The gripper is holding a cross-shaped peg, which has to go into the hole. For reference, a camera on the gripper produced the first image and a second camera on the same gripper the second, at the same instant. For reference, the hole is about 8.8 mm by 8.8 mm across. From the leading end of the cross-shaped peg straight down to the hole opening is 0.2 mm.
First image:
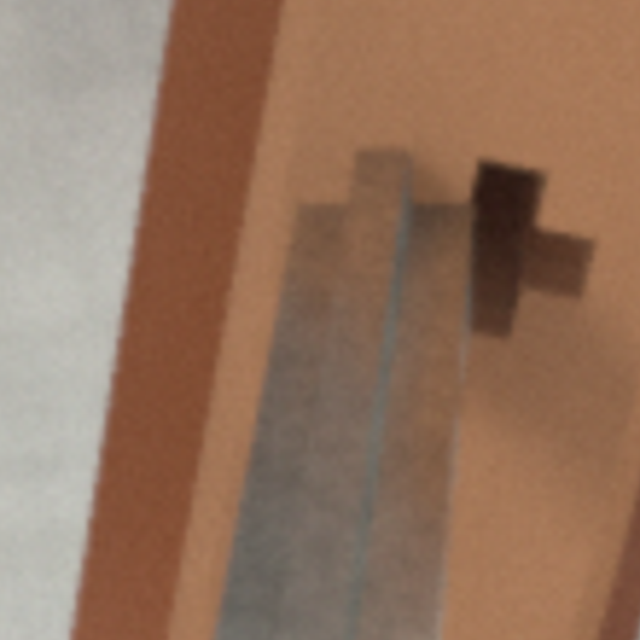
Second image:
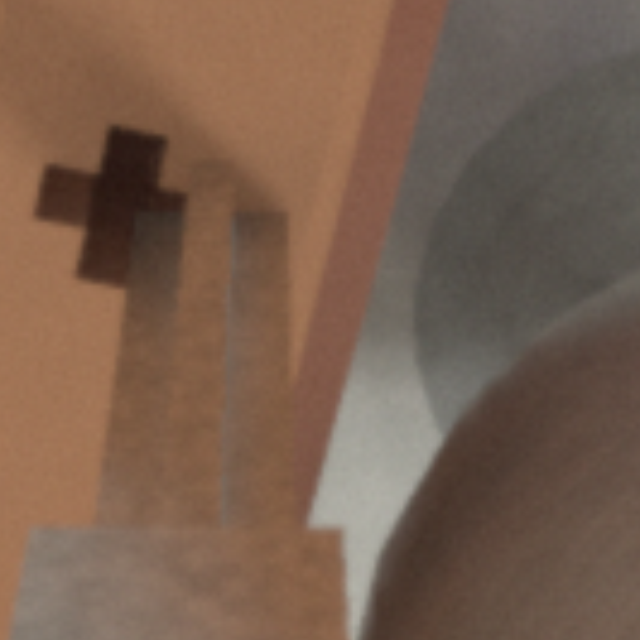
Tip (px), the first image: x=386, y=227
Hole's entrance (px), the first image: x=494, y=250
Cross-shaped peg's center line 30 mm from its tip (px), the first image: x=334, y=608
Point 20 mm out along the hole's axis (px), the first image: x=475, y=490
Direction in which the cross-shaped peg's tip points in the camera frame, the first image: [0.00, -0.56, 0.83]
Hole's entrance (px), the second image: x=121, y=208
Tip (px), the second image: x=212, y=232
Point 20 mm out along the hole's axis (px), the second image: x=97, y=360
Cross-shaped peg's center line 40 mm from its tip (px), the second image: x=191, y=608
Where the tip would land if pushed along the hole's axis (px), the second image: x=212, y=231
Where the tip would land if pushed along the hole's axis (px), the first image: x=387, y=225
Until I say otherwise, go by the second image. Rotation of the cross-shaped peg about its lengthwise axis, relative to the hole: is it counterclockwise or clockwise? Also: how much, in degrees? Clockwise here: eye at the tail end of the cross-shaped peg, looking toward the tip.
Counterclockwise, 13°
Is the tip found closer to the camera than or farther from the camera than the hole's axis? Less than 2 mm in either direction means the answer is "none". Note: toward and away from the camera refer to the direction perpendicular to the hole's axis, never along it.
none
